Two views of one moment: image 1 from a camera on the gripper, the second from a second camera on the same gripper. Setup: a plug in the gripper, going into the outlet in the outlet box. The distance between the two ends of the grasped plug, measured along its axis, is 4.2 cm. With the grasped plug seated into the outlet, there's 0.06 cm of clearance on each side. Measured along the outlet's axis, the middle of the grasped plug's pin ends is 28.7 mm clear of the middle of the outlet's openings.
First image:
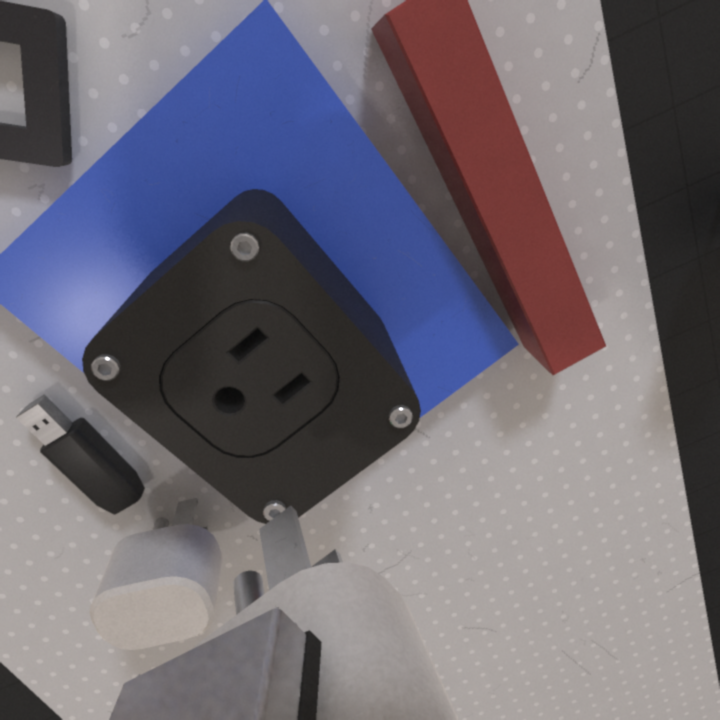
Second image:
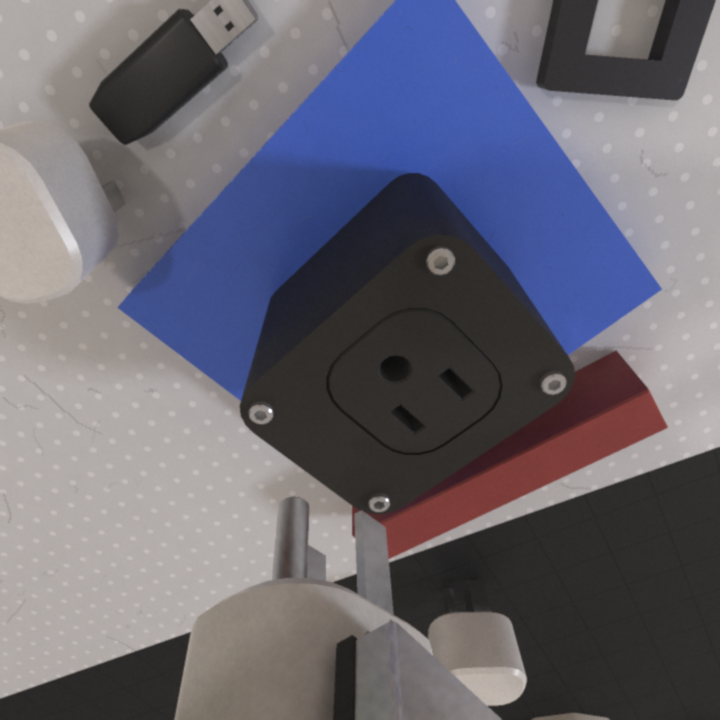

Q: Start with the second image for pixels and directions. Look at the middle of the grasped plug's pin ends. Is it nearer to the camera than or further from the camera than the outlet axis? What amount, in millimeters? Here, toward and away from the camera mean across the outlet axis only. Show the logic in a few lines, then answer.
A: The second image: leading end at (319, 520), outlet at (414, 387)
The first image: leading end at (275, 558), outlet at (251, 383)
Let g be the gap along the axis, d the offset away from the second image's camera, and s the offset to the right in the second image
s ≈ -18.3 mm
In the second image it looks 18.1 mm out along the axis: 0.57 g + 0.81 d + 0.12 s = 18.1
In the first image it looks 8.0 mm across the axis (right is positive): 0.99 d - 0.17 s = 8.0
Solving: g = 28.6 mm, d = 4.9 mm
Final answer: further, 4.9 mm
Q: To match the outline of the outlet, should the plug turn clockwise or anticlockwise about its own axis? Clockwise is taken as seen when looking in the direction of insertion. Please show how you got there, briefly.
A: Across its leading end, its midline runs from (286, 537) to (353, 502)
Matched to the outlet, that would run from (289, 538) to (351, 500)
So it's rolled about 5° clockwise
Final answer: anticlockwise
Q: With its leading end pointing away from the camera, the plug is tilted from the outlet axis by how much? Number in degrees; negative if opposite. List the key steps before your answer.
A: If it were straight, the plug would be seen about 48° from end-on
It's seen about 56° from end-on
Its tail end leans 56 - 48 = 8° further from the camera, so its leading end points nearer to the camera
Final answer: -8
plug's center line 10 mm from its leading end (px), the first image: (284, 605)
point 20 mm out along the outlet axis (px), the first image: (243, 437)
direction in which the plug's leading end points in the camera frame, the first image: [-0.27, -0.38, 0.88]
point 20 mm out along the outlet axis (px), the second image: (427, 454)
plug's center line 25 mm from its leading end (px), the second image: (316, 693)
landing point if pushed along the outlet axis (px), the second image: (325, 412)
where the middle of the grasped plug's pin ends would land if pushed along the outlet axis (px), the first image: (278, 460)
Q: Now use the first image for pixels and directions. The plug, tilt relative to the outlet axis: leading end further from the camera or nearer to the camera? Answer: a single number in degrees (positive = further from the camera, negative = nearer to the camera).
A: 2
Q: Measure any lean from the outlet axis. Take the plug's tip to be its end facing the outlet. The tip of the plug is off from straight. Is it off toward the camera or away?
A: away
